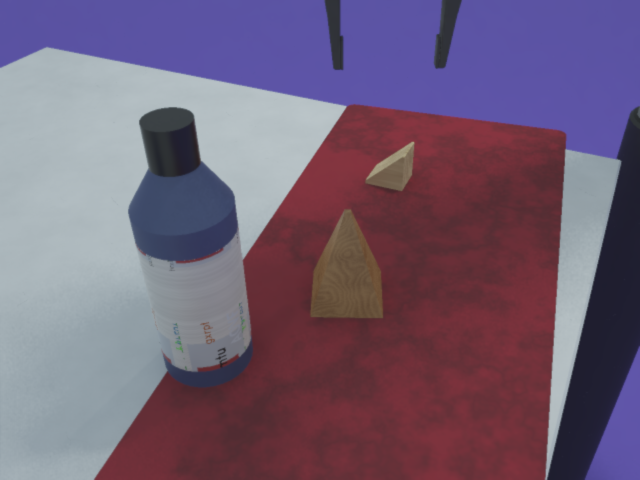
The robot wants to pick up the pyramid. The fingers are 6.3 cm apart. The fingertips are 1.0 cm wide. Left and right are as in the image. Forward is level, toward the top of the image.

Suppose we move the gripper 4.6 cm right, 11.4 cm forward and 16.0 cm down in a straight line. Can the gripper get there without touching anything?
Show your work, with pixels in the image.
Path of the gripper's tip: [388, 66] to [418, 176]
Height above the table: 14.7 cm to -1.3 cm
After 17.1 cm, a finger hits the wedge at [380, 166].
Answer: No
